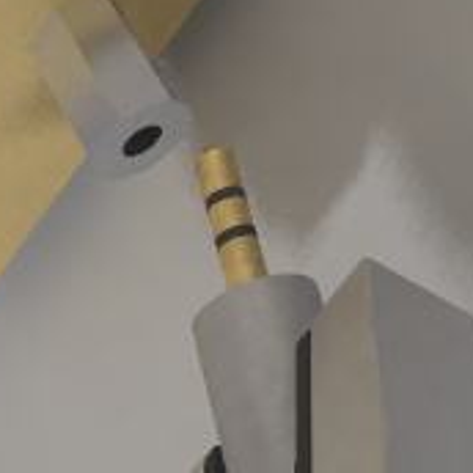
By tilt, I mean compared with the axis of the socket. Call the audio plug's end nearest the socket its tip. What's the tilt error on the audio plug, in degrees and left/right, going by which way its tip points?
14.8° right
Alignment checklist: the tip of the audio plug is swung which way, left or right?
right
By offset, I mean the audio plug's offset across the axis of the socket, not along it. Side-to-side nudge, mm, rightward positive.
-5 mm
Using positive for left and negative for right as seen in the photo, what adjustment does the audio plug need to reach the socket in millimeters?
+5 mm
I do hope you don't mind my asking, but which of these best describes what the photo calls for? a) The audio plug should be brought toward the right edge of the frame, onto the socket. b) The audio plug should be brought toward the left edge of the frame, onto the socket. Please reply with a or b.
b
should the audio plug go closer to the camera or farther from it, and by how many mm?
farther from the camera, 3 mm
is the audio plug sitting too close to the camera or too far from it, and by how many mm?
too close to the camera, 3 mm
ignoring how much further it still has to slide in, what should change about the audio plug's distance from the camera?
make it farther
